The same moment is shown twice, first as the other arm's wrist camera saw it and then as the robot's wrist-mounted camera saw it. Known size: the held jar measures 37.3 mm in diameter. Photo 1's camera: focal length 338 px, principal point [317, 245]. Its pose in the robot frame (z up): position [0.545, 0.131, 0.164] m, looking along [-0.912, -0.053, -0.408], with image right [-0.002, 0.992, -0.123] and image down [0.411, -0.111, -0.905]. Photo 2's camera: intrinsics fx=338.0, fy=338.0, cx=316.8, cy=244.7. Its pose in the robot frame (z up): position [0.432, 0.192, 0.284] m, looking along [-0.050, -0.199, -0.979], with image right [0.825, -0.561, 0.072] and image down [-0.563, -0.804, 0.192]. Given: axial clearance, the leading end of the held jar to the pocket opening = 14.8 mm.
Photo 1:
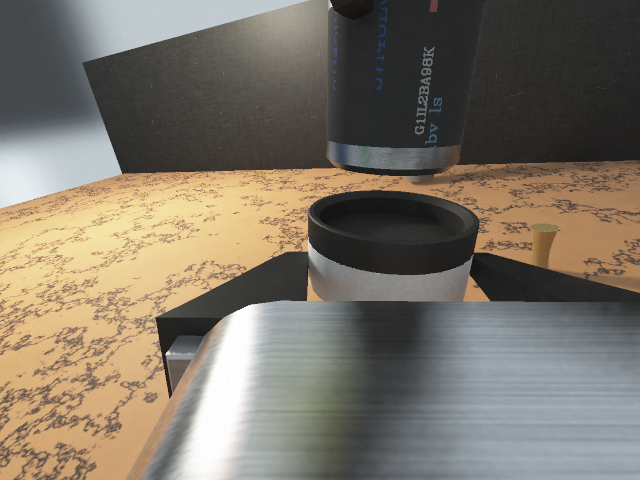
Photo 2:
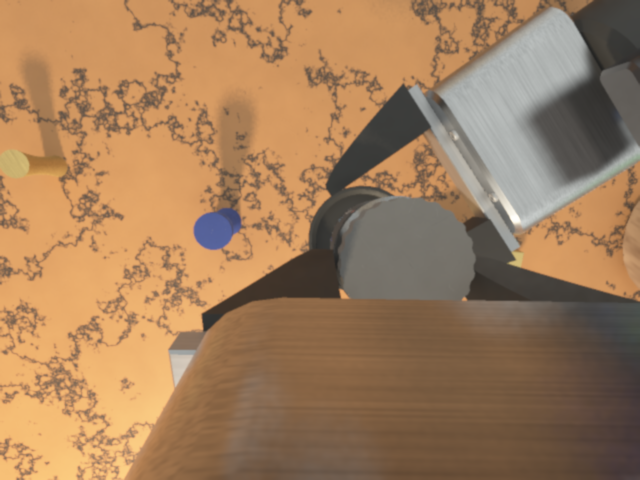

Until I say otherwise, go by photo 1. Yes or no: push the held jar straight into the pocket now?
Yes. It's lined up and straight, so push it straight in.
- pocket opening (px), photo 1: [390, 210]
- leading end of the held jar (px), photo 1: [389, 164]
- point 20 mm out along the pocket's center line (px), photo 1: [396, 145]
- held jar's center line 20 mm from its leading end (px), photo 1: [396, 89]
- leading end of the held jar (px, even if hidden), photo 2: [372, 244]
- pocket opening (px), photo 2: [362, 240]
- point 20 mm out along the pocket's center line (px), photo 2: [368, 244]
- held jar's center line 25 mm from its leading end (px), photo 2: [383, 250]
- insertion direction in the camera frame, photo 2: [0.01, -0.09, 1.00]
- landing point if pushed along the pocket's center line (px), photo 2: [368, 241]
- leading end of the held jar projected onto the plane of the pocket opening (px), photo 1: [385, 212]
